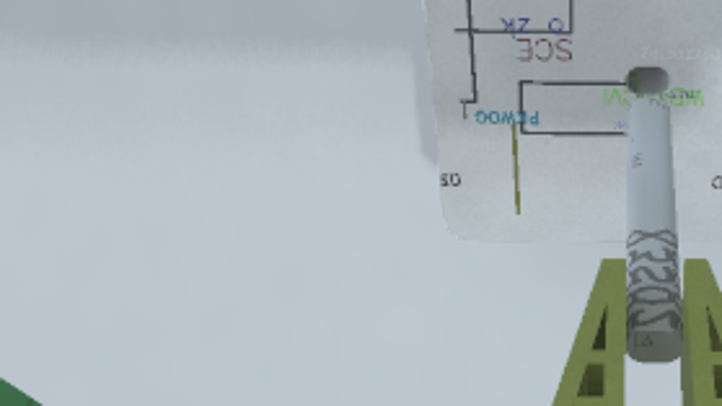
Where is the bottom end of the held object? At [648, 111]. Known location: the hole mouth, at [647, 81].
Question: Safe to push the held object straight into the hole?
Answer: Yes. It's lined up and straight, so push it straight in.

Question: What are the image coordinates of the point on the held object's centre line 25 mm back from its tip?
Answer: [650, 172]

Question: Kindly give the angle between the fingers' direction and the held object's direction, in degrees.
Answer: 4°

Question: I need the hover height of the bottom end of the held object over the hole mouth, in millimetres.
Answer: 14.0 mm

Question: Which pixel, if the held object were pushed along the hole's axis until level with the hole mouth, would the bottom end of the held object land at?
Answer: [648, 82]

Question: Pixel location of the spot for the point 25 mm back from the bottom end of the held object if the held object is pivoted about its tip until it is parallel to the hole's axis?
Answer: [650, 172]

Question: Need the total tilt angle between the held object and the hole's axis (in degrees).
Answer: 0°
